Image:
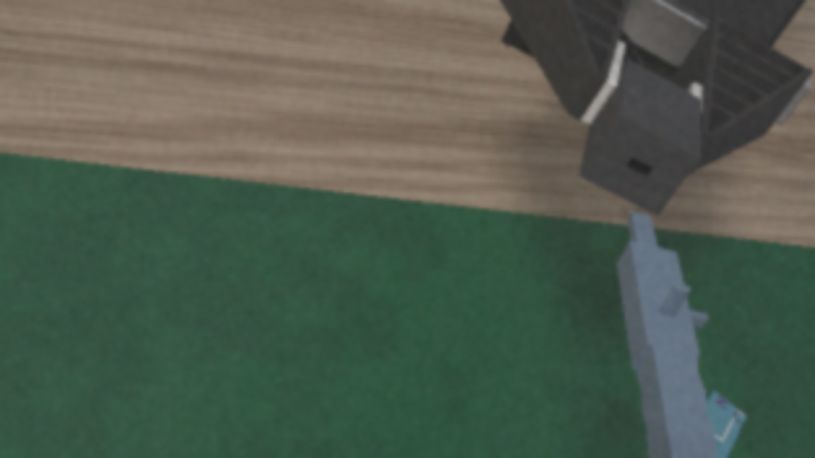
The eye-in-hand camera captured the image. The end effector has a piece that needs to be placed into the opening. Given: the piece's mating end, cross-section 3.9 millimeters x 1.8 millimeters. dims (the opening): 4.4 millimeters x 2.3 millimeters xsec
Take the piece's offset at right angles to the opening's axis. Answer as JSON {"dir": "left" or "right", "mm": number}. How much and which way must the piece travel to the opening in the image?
{"dir": "left", "mm": 1}

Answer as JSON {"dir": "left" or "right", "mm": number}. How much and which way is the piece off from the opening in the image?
{"dir": "right", "mm": 1}

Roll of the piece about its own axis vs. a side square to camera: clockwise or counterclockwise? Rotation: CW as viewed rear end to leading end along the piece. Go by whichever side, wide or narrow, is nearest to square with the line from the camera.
Clockwise

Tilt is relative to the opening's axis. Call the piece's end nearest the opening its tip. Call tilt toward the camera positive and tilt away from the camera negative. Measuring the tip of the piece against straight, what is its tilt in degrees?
+3°

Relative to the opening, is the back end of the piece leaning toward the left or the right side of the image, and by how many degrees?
Toward the right side, 10 degrees

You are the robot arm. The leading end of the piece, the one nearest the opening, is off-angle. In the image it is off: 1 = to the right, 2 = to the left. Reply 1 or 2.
2

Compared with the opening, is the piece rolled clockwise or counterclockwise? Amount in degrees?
Hard to tell from this view: probably between 10° clockwise and 27° counterclockwise. A closer look or another angle would help.

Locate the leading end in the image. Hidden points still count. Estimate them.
(639, 217)

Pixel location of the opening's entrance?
(639, 167)

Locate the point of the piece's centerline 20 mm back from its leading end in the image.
(654, 298)

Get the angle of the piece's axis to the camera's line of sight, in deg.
41

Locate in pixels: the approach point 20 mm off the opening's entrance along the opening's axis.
(633, 232)

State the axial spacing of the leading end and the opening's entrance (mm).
14

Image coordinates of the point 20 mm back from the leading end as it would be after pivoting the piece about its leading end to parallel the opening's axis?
(632, 293)

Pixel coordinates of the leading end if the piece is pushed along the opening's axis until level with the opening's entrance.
(643, 171)
